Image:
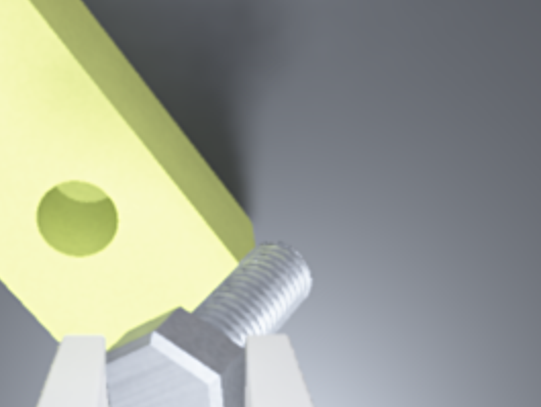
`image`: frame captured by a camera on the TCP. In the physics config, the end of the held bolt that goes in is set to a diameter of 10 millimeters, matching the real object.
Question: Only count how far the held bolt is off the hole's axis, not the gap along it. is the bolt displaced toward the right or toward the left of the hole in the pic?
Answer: toward the right
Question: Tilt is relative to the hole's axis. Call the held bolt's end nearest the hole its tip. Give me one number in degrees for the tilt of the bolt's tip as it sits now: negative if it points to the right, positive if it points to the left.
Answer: -28°
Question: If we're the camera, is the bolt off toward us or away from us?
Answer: away from us
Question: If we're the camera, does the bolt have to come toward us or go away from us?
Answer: toward us
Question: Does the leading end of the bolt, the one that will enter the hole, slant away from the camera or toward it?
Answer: toward
